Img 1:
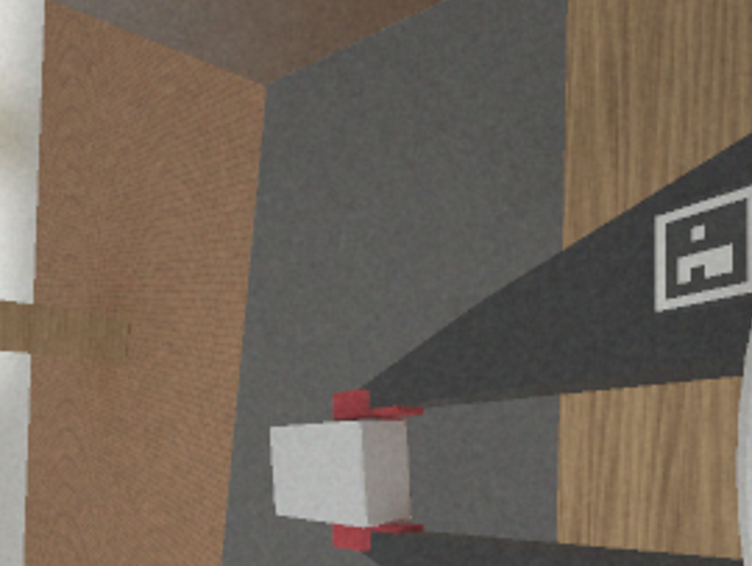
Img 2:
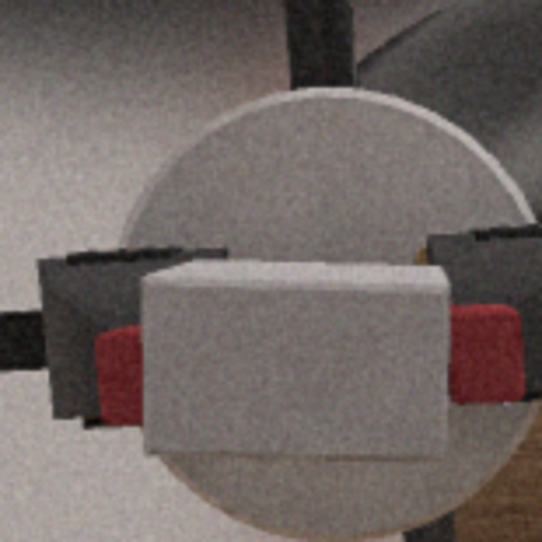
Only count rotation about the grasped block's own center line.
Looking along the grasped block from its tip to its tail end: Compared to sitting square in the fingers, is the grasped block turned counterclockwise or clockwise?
Clockwise
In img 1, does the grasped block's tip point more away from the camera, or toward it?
Away
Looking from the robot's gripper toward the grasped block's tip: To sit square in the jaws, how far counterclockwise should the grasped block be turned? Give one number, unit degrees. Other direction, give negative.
-5
